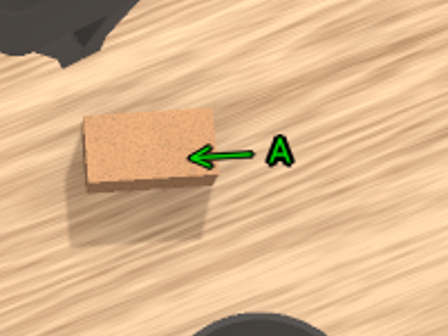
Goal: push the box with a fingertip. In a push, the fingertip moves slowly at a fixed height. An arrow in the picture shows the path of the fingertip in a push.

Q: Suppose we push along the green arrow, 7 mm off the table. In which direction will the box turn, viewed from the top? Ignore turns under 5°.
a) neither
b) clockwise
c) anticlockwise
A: a
